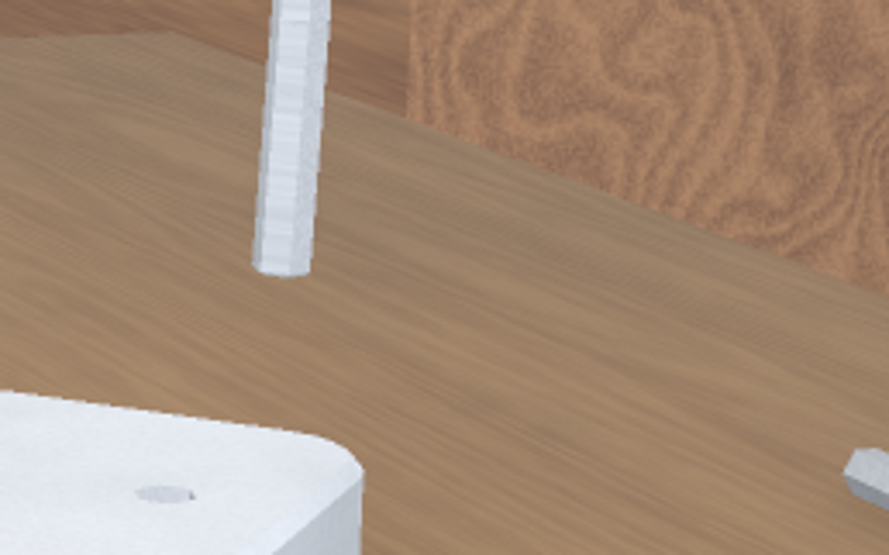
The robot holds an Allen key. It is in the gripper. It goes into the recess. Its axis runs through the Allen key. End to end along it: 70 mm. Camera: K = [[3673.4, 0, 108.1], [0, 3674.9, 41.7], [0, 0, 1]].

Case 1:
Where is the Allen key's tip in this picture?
x=280, y=272

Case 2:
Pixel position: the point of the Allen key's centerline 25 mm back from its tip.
x=299, y=30

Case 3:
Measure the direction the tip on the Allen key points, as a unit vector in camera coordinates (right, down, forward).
[-0.07, 0.99, 0.15]

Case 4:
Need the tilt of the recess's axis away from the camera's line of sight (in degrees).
73.4°

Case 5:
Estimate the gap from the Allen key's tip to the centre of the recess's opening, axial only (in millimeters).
24.0 mm

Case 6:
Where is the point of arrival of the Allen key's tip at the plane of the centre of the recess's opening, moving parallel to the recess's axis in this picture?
x=269, y=498

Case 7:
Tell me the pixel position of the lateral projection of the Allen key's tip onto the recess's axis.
x=175, y=267

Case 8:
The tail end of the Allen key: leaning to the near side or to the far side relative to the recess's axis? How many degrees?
far side, 1.2°

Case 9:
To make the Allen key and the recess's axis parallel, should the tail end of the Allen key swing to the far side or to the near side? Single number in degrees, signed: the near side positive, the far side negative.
1.2

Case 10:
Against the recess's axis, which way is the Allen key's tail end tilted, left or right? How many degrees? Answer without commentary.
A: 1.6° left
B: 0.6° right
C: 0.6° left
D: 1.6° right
D

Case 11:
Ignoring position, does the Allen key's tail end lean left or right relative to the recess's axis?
right
